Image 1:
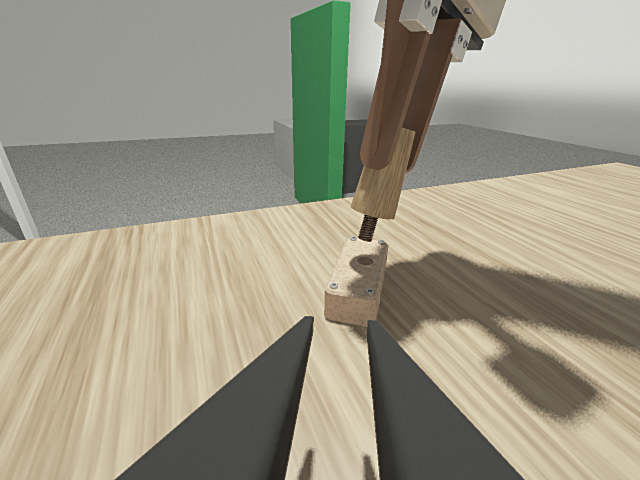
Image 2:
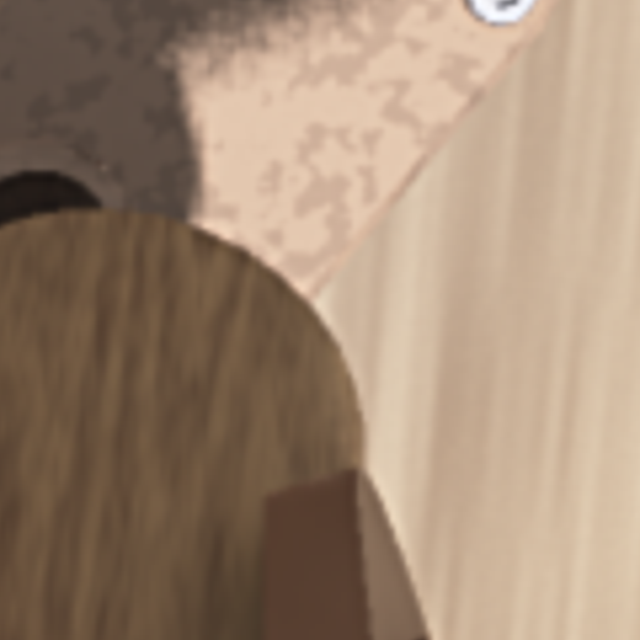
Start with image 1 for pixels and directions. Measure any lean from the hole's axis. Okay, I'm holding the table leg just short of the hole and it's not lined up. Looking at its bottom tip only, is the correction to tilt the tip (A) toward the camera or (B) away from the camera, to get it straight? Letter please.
B
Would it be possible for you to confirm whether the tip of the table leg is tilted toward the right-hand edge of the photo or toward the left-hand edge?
It is tilted toward the left-hand edge.
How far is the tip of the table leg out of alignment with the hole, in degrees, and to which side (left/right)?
11 degrees, left
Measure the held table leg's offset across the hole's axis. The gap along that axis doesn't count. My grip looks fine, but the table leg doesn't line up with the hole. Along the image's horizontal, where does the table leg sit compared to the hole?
To the left of it.
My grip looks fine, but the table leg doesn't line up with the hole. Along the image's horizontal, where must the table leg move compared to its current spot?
To the right of it.
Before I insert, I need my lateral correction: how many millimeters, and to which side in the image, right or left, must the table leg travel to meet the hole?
1.5 mm, right
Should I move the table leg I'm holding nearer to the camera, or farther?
I should move it farther.
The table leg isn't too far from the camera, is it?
No, it isn't.
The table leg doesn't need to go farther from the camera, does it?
Yes, it does.
